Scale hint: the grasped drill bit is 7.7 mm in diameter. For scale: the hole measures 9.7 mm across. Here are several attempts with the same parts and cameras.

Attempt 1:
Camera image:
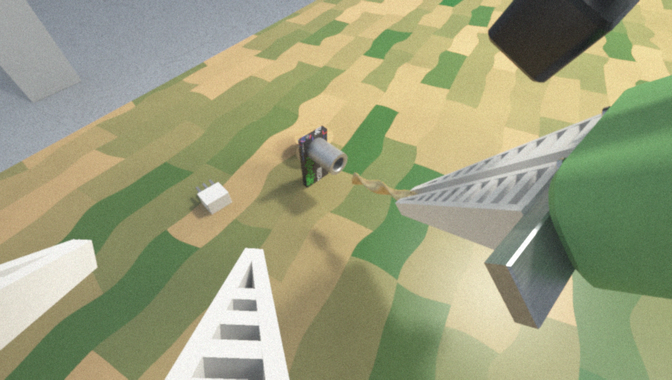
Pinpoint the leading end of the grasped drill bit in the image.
(353, 178)

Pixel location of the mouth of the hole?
(339, 164)

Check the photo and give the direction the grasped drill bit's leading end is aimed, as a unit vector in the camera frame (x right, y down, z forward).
[-0.71, -0.30, 0.64]

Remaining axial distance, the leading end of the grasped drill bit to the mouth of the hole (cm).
1.80 cm

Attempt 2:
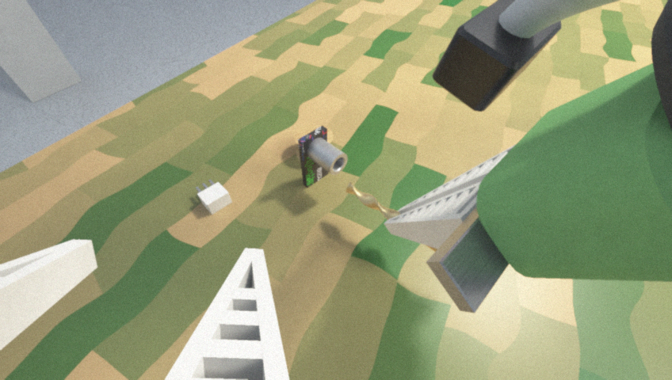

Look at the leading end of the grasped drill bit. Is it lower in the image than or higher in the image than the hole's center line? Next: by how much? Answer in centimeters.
lower, 0.82 cm

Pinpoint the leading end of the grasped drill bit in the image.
(348, 187)

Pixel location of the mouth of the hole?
(339, 164)

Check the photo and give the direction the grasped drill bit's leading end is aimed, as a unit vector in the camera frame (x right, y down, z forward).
[-0.72, -0.49, 0.50]

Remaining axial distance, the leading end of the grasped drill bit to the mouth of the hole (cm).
1.40 cm
